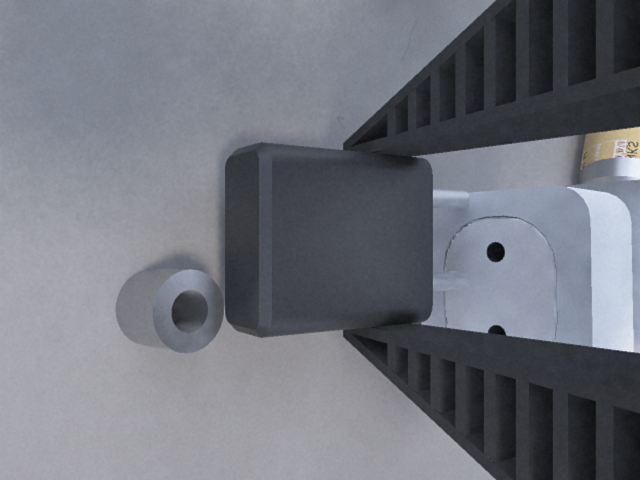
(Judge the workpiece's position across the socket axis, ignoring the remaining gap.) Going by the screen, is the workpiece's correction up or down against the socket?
The correction is down on the screen.

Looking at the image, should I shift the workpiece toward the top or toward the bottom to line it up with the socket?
Shift it toward the bottom of the image.

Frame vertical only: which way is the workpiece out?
Toward the top

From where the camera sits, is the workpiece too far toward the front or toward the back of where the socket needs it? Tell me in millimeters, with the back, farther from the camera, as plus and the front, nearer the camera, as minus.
+7.2 mm

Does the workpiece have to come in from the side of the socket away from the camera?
Yes

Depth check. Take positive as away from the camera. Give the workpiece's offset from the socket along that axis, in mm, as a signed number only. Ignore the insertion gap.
+7.2

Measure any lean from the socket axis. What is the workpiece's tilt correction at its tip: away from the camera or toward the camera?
The tip needs 11° away from the camera.

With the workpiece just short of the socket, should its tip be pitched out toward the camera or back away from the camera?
Back away from the camera
